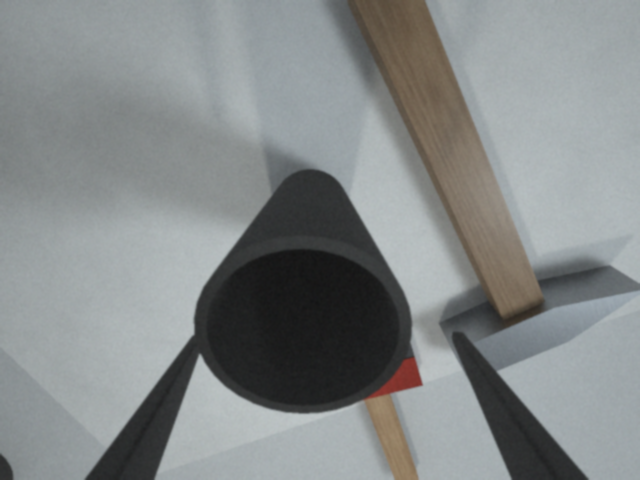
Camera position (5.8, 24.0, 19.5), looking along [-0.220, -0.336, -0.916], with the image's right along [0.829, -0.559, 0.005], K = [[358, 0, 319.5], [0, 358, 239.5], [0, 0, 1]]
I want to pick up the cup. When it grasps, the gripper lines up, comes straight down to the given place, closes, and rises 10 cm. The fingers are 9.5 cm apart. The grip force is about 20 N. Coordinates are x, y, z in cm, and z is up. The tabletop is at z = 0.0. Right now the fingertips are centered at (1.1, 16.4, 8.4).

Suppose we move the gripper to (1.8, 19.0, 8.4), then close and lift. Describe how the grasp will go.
It's held firmly, and lifts cleanly.

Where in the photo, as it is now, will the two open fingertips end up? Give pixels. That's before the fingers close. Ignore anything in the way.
(170, 280) and (438, 277)

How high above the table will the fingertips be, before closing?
8.4 cm

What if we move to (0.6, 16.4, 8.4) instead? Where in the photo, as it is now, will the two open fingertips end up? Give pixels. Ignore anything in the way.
(193, 343) and (439, 341)

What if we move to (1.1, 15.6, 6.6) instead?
(228, 322) and (445, 320)

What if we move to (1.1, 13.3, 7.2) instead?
(258, 365) and (472, 363)

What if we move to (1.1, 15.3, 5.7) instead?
(237, 314) and (442, 313)
